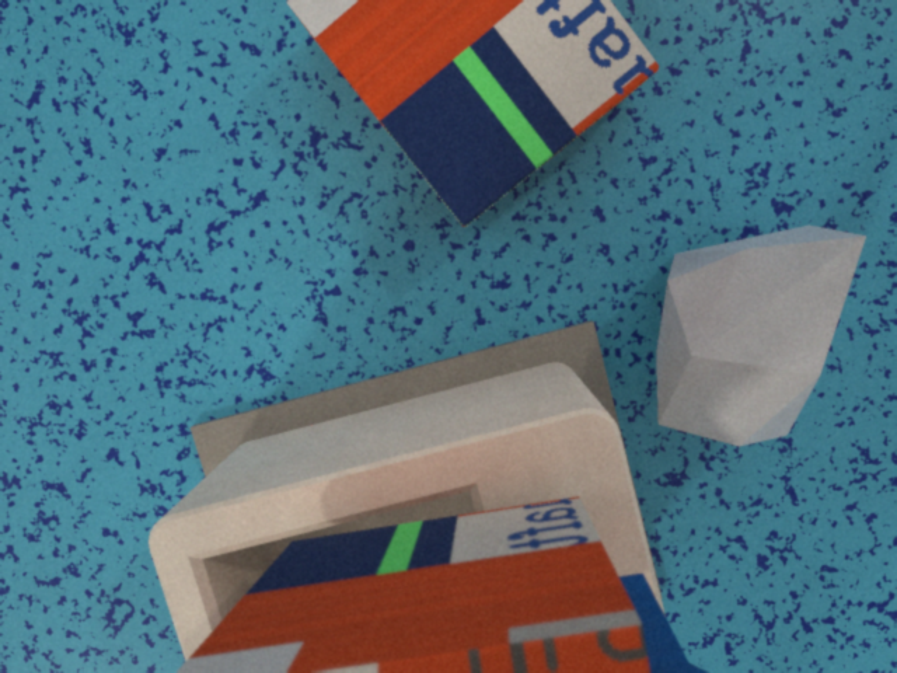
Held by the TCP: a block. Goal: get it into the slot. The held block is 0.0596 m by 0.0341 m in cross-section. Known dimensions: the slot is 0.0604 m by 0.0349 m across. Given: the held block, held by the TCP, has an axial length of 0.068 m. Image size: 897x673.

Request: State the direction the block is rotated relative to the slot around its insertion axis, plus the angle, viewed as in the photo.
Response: clockwise, 5°
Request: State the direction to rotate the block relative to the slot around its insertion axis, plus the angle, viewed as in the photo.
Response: counterclockwise, 5°
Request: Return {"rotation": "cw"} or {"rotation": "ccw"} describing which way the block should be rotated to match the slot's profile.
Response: {"rotation": "ccw"}
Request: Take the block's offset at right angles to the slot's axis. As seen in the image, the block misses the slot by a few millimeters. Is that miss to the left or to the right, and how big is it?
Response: To the right, 19.1 mm
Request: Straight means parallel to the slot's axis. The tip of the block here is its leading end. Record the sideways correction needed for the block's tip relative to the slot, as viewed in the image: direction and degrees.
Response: Left, 3°
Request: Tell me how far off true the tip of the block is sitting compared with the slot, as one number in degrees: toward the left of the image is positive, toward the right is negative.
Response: -3°
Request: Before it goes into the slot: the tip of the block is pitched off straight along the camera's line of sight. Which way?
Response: Away from the lens
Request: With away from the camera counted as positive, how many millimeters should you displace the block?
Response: 8.2 mm
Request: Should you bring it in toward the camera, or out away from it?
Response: Out away from it
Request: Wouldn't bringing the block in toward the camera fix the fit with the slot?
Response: No
